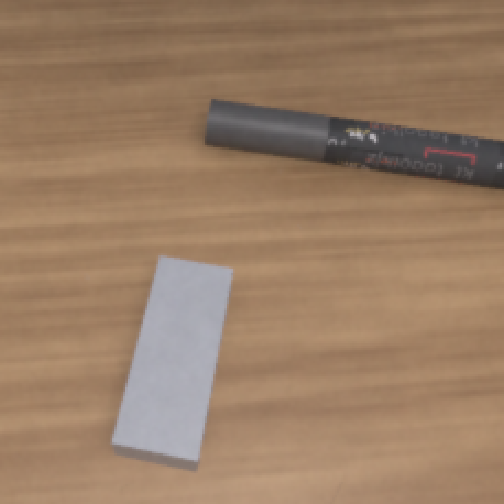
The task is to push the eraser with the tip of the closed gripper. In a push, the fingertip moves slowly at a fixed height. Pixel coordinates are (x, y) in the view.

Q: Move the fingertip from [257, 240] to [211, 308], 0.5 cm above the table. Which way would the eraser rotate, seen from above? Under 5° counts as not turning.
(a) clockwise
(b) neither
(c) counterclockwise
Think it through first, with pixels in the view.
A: In the view, it goes mostly down.
The center of mass is at [177, 357].
The push's line passes through the center of mass.
Pushing down, through the center of mass, slides it with almost no turn.
Answer: b
